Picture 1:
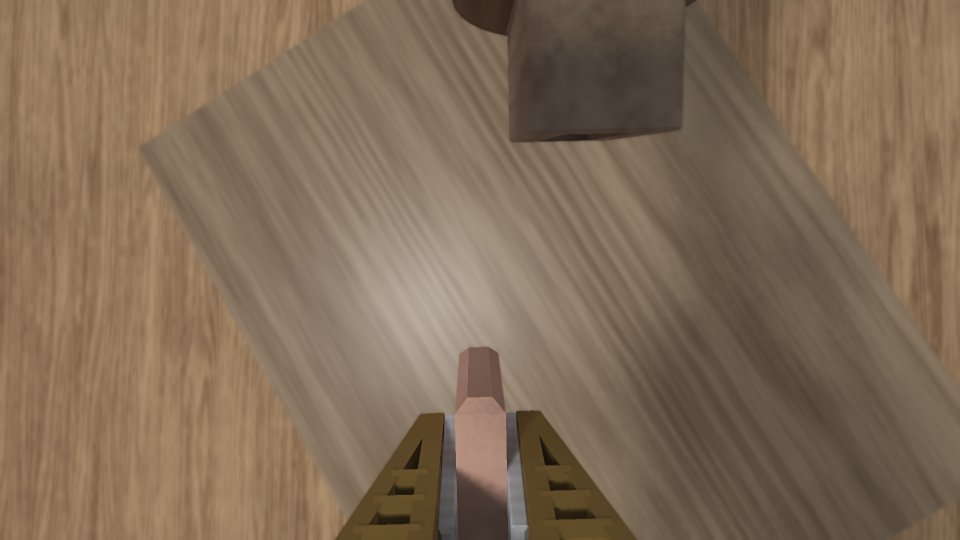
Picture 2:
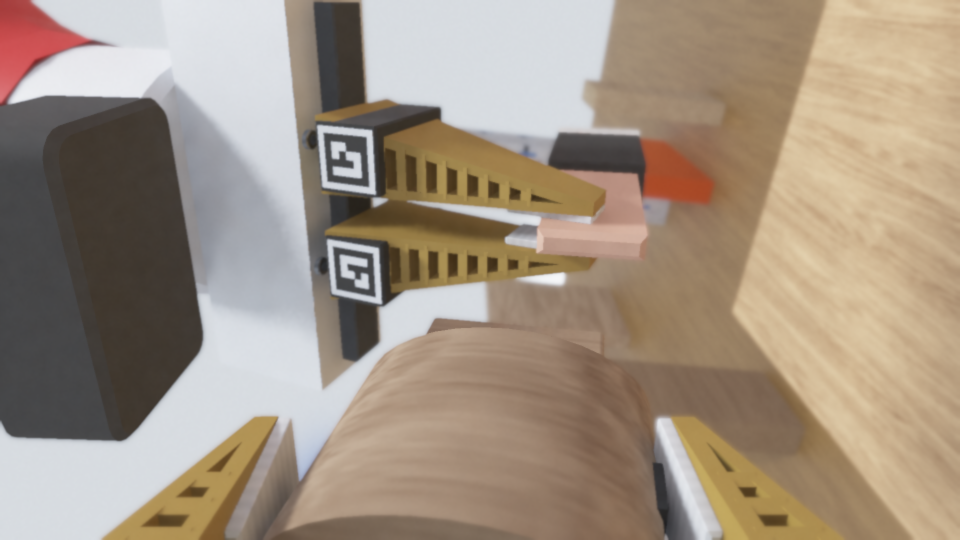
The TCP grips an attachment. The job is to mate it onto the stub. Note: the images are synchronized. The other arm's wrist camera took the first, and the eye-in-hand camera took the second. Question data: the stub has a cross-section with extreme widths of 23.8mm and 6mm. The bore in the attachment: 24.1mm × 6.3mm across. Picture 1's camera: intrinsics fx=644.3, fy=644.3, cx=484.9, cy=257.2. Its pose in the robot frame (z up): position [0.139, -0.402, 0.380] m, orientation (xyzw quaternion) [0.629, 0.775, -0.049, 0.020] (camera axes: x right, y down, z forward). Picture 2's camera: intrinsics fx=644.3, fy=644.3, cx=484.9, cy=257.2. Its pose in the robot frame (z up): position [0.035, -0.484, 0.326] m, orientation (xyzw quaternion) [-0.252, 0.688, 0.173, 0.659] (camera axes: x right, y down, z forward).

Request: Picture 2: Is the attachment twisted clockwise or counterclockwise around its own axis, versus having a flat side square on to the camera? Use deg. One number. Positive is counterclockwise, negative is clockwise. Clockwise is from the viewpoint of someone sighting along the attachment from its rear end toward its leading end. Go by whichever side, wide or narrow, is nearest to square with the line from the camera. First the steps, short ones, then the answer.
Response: Across its leading end, its midline runs from x=433, y=348 to x=602, y=364
Square to the camera, that would run from x=434, y=334 to x=599, y=378
So it's rolled about 11° counterclockwise
Final answer: 11

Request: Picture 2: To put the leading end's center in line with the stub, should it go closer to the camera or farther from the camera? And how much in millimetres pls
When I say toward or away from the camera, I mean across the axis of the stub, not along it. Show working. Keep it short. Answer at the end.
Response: Picture 2: leading end at x=516, y=356, stub at x=590, y=246
Picture 1: leading end at x=577, y=137, stub at x=479, y=369
Let g be the gap along the axis, d the offset away from picture 2's camera, and s the offset to the right in picture 2
s ≈ -10.9 mm
In picture 2 it looks 21.0 mm out along the axis: 0.35 g + 0.93 d + 0.1 s = 21.0
In picture 1 it looks 24.6 mm out along the axis: 0.95 g - 0.03 d + 0.32 s = 24.6
Solving: g = 30.0 mm, d = 12.5 mm
Final answer: 12.5 mm closer
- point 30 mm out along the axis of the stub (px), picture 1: x=473, y=142
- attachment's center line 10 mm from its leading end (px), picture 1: x=577, y=42
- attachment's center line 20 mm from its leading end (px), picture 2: x=499, y=420
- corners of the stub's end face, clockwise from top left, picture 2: x=543, y=237, x=640, y=243, x=639, y=256, x=542, y=249
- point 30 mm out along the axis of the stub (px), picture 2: x=587, y=306
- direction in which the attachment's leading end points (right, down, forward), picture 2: [0.17, -0.36, 0.92]
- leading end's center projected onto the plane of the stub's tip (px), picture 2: x=533, y=289
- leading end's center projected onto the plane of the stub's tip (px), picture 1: x=577, y=400
